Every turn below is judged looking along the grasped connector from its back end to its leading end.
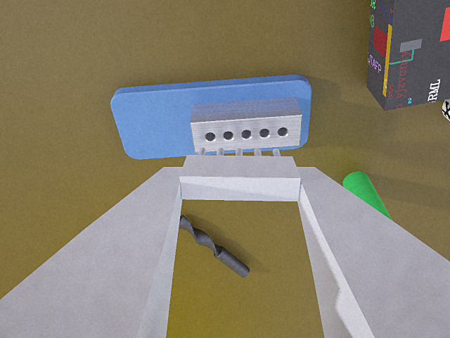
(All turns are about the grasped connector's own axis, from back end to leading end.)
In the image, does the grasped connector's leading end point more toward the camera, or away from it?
away
